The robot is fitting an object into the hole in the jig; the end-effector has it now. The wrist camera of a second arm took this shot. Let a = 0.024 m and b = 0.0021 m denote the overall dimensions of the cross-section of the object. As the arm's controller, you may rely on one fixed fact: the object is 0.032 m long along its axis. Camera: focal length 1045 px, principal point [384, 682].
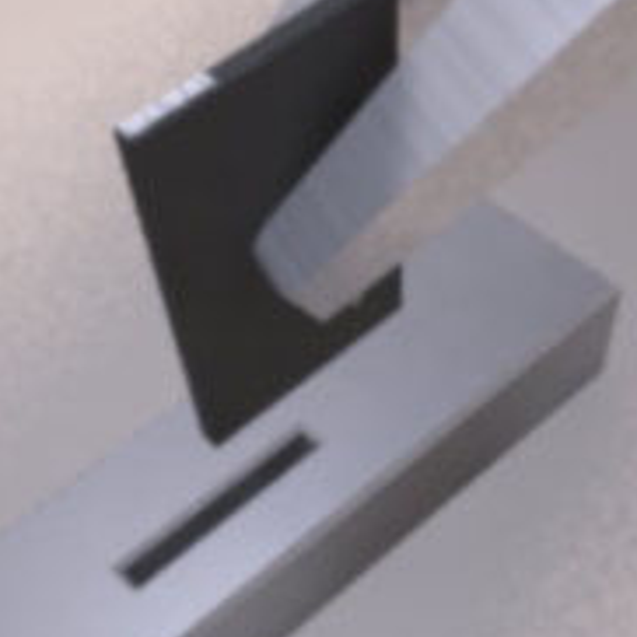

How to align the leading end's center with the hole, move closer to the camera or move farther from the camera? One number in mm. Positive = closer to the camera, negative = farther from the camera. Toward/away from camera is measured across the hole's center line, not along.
+5
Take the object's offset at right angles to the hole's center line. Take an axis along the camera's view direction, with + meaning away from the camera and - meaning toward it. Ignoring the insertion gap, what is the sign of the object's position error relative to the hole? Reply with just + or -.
+
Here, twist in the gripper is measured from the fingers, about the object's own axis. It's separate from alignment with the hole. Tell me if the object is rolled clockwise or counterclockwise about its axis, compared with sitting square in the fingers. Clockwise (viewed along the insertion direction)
counterclockwise
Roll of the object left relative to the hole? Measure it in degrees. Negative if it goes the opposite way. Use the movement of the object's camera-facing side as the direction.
0
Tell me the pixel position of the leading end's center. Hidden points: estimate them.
[305, 371]
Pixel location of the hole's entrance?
[221, 503]
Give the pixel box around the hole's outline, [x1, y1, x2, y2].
[118, 426, 318, 585]
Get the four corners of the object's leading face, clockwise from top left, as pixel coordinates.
[202, 437], [388, 297], [403, 309], [217, 450]
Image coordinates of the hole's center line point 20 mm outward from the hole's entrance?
[181, 369]
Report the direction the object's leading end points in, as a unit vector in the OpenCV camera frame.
[0.03, 0.42, 0.91]
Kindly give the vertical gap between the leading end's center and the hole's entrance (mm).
12 mm
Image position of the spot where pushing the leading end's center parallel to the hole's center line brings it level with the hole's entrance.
[316, 447]
